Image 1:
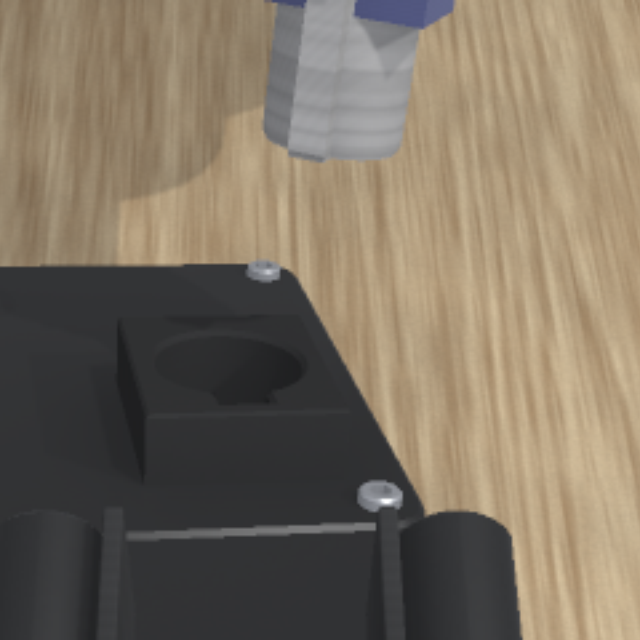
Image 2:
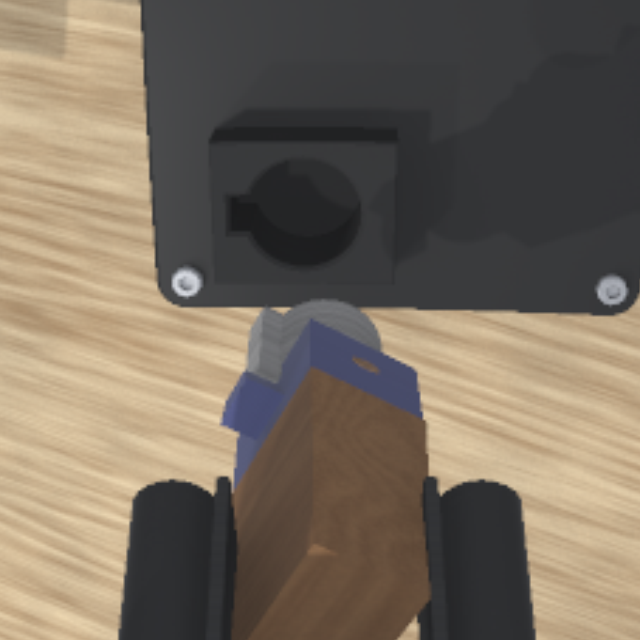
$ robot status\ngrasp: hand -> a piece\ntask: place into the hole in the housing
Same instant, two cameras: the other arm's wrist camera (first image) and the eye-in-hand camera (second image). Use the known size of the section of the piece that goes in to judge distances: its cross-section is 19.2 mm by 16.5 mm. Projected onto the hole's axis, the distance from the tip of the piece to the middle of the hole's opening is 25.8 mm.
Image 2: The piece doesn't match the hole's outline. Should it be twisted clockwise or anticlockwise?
anticlockwise
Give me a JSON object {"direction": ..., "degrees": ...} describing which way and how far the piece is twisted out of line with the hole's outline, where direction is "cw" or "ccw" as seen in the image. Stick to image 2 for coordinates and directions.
{"direction": "cw", "degrees": 29.0}
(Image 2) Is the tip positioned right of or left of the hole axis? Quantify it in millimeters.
5 mm right
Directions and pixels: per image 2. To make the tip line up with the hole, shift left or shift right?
left
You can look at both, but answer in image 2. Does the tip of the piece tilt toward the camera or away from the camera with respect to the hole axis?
toward
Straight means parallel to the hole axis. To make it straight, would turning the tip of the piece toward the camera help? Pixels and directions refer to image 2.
No
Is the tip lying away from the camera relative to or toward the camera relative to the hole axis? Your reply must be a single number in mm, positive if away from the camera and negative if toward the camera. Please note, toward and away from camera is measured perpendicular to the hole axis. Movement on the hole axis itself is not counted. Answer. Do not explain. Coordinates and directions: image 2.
11
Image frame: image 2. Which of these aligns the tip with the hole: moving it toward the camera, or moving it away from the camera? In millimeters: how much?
11 mm toward
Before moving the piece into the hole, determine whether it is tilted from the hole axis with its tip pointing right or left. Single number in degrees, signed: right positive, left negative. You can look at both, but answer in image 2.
-2.4
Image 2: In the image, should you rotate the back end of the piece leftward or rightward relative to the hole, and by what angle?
Leftward, 2.4°
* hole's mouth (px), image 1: [228, 360]
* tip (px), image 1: [330, 142]
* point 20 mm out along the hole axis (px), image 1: [237, 201]
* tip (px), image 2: [324, 347]
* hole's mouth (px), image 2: [303, 214]
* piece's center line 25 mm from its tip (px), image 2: [325, 443]
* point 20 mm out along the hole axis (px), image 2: [297, 258]
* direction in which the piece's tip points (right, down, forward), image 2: [-0.01, -0.64, 0.77]
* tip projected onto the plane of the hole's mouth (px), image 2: [328, 281]
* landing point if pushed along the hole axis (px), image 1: [313, 346]
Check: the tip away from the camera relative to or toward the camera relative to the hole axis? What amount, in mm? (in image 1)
6 mm away
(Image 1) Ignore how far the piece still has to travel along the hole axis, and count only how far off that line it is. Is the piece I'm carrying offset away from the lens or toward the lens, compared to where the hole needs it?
It's offset away from the lens.
